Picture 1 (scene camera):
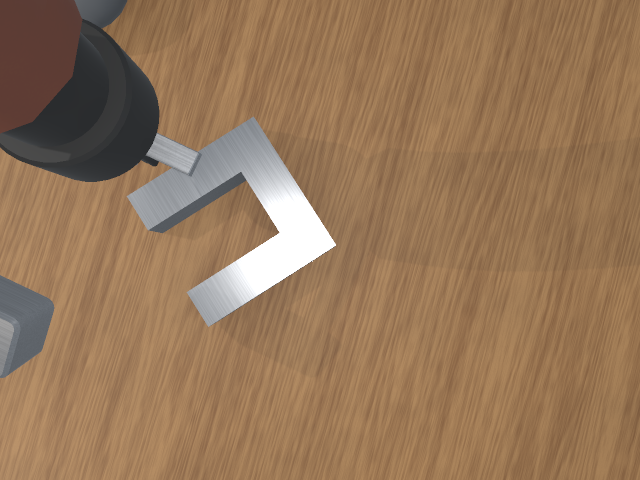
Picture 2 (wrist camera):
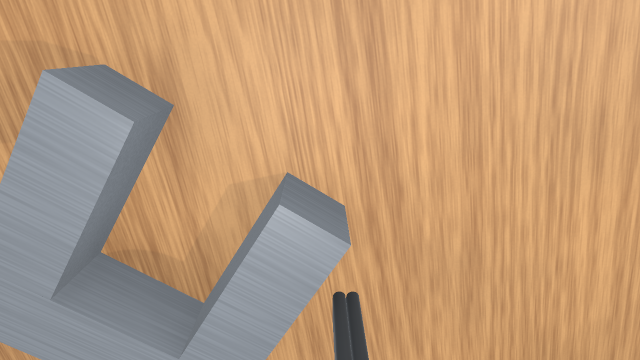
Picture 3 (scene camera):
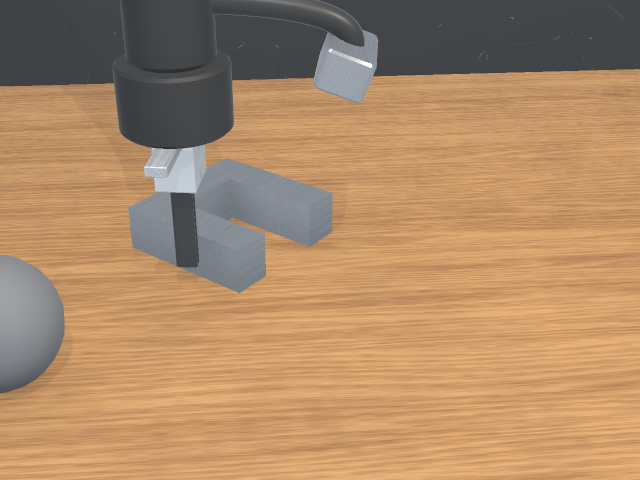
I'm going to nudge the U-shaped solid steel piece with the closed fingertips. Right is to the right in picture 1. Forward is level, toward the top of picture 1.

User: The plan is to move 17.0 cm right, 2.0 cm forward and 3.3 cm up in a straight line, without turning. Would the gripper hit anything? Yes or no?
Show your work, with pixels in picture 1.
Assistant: Path of the gripper's tip: (154, 155) to (421, 110)
Height above the table: 2.0 cm to 5.3 cm
After 2.4 cm, a finger hits the U-shaped solid steel piece at (187, 158).
Answer: Yes
